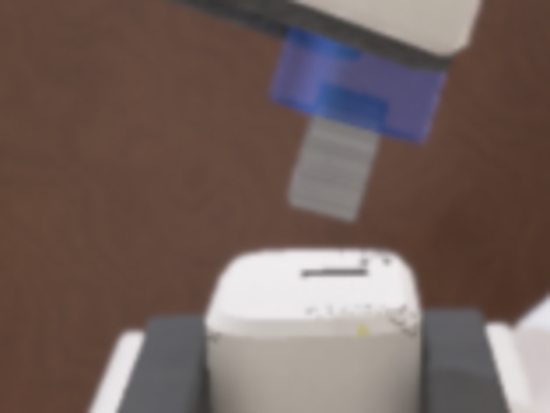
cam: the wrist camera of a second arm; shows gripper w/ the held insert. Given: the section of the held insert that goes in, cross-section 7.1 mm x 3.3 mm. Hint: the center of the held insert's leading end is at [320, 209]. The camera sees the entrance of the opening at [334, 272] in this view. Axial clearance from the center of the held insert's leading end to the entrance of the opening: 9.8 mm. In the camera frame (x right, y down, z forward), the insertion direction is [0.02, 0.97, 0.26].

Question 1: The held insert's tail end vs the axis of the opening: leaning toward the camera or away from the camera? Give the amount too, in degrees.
0°
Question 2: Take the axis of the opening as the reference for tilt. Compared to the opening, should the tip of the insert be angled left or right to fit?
Right.
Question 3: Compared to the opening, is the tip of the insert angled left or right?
Left.
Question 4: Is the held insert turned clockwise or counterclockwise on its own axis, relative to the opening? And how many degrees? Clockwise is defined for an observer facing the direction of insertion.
Counterclockwise, 8°
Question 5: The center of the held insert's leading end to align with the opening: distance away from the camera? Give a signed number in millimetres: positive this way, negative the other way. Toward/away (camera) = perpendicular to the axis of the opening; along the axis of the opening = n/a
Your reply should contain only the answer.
12.0
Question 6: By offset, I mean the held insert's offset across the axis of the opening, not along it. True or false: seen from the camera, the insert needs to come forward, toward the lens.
False
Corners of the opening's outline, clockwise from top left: [303, 269], [365, 268], [365, 275], [303, 276]
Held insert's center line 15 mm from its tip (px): [360, 73]
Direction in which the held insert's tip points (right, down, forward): [-0.28, 0.93, 0.24]
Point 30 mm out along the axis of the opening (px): [328, 11]
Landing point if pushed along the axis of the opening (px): [322, 298]
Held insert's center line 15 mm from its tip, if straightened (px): [316, 67]
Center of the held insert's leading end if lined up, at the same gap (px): [332, 190]
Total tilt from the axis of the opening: 18°
